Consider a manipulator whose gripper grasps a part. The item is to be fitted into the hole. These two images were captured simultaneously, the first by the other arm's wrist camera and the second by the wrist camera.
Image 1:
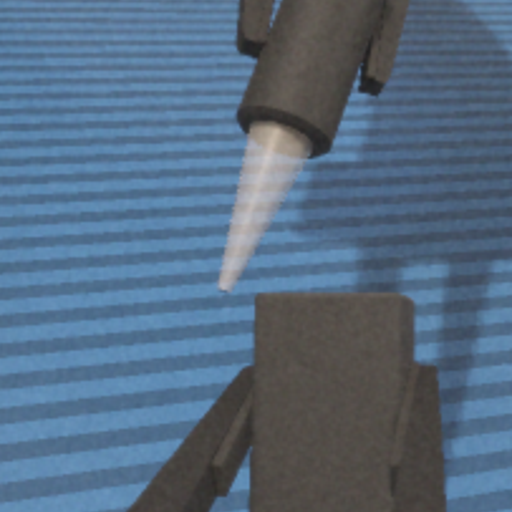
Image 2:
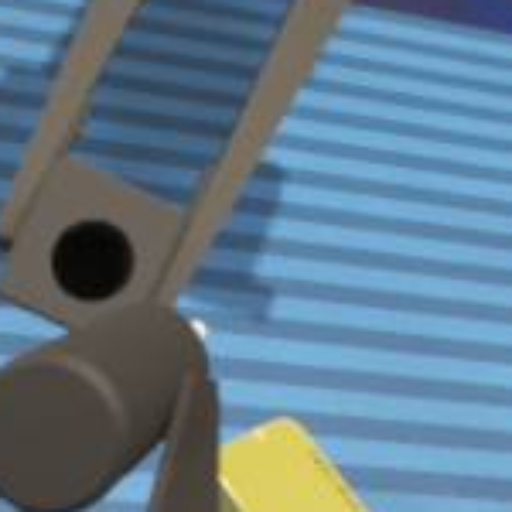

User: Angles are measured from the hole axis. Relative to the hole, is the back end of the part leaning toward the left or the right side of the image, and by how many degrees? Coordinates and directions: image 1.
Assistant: Toward the right side, 17.1 degrees

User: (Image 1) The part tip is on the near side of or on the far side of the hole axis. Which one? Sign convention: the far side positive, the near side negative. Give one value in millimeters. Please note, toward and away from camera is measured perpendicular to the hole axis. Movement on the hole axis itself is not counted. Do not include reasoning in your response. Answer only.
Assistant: +6.4

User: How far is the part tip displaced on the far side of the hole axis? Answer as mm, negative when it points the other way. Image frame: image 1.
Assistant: +6.4

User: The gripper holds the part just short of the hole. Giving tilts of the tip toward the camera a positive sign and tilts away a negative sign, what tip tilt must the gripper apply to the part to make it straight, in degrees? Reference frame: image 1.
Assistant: -12.6°

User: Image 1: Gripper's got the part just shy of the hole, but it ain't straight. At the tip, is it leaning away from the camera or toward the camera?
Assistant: Toward

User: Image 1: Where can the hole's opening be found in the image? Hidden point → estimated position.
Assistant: (337, 295)

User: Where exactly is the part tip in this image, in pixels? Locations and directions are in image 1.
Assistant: (223, 291)

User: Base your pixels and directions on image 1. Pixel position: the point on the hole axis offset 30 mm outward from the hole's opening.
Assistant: (341, 102)

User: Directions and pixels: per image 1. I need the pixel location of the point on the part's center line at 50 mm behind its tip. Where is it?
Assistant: (323, 26)

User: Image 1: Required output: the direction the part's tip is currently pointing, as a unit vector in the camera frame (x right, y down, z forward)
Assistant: [-0.24, 0.90, -0.37]

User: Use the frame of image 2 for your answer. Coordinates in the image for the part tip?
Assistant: (198, 330)

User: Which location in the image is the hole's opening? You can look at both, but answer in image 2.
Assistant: (93, 260)

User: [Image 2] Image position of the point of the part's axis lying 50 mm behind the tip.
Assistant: (90, 405)

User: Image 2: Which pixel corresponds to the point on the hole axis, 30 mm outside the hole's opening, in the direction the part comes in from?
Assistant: (100, 252)

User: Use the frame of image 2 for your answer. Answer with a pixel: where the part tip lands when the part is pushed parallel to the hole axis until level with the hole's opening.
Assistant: (198, 330)

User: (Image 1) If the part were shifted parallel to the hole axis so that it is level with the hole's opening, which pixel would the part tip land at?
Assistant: (223, 296)
